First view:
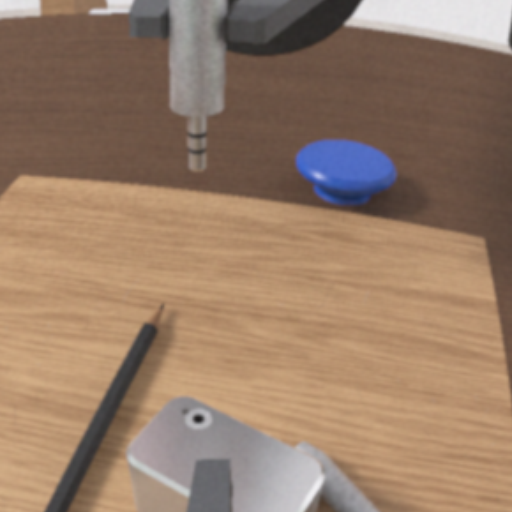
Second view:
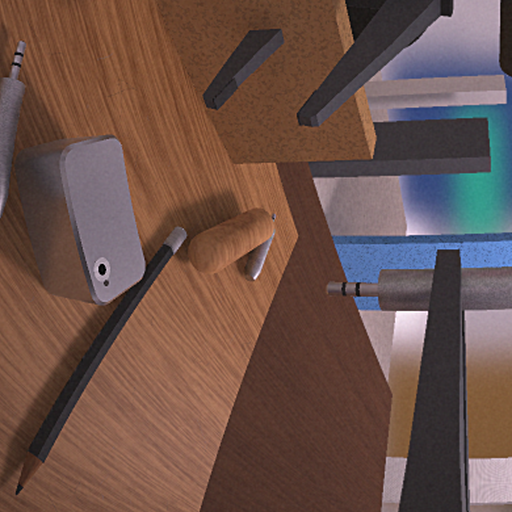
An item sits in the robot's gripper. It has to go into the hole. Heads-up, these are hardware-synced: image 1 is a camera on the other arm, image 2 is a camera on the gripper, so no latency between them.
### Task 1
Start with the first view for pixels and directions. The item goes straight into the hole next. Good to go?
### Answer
Yes. It's lined up and straight, so push it straight in.
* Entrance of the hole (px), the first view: (198, 419)
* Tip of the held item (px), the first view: (197, 168)
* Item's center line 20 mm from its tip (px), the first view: (197, 77)
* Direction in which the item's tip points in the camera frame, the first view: [-0.03, 0.68, 0.74]
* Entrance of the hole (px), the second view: (102, 269)
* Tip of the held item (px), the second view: (327, 288)
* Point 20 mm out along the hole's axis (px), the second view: (145, 275)
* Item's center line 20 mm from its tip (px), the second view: (406, 290)
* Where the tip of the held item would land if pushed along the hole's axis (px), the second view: (101, 269)
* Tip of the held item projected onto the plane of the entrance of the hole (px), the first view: (198, 418)
